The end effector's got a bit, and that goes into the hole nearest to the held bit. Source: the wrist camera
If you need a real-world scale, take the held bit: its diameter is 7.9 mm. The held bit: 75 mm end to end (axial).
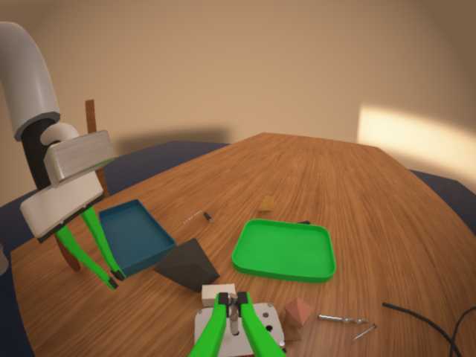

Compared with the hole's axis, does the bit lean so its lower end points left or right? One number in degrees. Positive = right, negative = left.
0
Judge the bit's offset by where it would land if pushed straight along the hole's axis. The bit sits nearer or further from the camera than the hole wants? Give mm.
Nearer, 3.5 mm.
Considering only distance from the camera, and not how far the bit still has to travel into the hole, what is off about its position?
It is too close to the camera
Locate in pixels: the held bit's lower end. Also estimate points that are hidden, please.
(234, 331)
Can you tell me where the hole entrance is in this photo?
(235, 332)
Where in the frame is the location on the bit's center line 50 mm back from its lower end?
(233, 310)
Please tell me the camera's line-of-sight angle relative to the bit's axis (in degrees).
21 deg
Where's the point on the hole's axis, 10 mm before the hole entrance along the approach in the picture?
(235, 329)
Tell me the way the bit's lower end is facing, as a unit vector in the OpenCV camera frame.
[0.00, 0.93, 0.36]
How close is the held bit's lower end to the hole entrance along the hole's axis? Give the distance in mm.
Can't tell exactly at this size: roughly 4 to 28 mm. A closer look would settle it.
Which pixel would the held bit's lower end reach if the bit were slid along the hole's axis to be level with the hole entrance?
(234, 335)
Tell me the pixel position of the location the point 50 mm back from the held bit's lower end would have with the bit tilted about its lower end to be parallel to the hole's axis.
(233, 310)
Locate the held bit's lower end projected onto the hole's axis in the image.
(235, 328)
